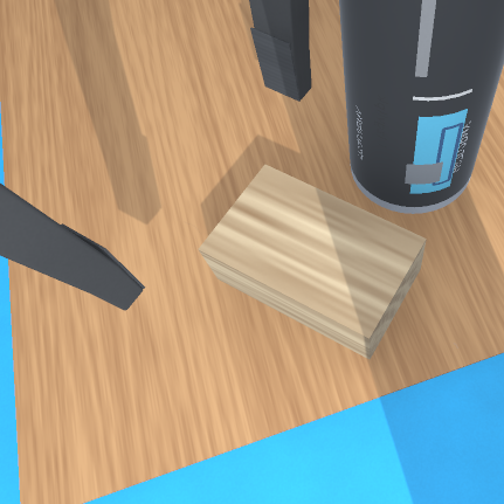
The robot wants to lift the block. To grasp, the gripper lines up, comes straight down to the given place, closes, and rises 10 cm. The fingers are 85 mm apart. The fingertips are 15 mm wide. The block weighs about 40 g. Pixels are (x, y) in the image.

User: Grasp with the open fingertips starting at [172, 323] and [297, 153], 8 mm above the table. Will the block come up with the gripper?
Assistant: Yes
